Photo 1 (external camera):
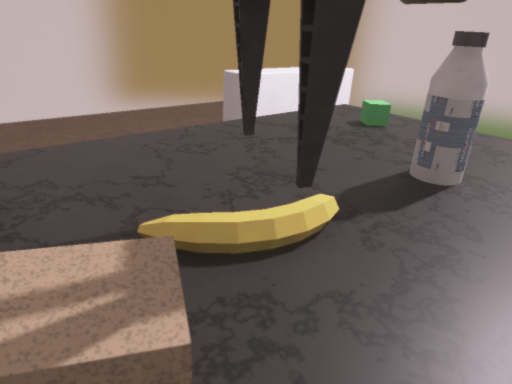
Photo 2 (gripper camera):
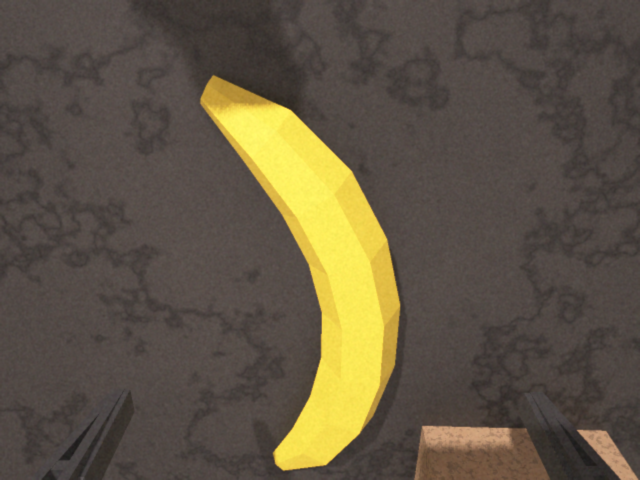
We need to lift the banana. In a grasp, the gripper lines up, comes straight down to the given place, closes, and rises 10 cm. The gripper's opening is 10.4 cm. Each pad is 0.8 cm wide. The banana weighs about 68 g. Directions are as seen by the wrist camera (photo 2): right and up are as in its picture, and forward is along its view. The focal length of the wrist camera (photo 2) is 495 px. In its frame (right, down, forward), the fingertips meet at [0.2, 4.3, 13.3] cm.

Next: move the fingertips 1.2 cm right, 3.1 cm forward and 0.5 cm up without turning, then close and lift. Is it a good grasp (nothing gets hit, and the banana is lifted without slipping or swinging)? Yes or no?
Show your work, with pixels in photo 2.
Open fingertips: [203, 354] and [518, 356]
Their height above the table: 3.3 cm
Way in: clear.
Between the pads: nothing. They close 0.8 cm short of it.
Answer: No
